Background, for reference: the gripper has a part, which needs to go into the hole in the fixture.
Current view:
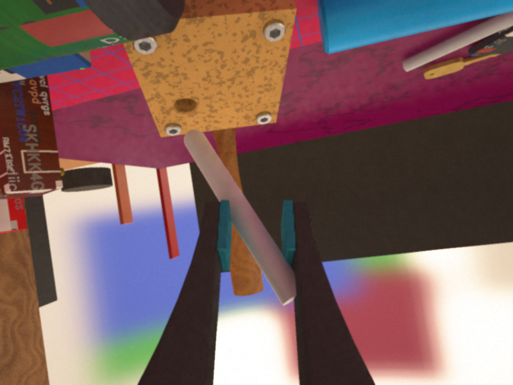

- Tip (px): [190, 132]
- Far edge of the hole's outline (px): [186, 113]
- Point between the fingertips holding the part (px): [256, 212]
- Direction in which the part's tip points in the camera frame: [-0.51, -0.76, 0.41]
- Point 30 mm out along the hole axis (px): [195, 186]
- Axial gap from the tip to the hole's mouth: 8.3 mm
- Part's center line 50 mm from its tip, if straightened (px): [209, 281]
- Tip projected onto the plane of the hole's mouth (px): [187, 112]

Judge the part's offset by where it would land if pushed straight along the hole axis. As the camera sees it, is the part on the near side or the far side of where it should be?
the far side

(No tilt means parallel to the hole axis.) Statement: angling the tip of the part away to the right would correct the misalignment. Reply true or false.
true

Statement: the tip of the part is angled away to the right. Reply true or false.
false

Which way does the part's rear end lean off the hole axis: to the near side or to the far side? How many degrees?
Near side, 8°
